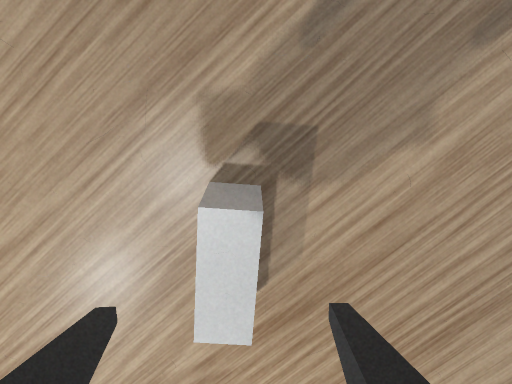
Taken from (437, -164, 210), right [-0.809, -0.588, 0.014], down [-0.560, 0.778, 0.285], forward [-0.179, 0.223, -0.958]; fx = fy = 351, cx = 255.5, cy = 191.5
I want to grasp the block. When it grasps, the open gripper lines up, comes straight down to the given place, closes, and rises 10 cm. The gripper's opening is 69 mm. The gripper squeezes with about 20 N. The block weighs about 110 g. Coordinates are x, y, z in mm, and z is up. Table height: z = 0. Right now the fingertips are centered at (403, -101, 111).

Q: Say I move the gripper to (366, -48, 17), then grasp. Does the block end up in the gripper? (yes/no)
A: yes
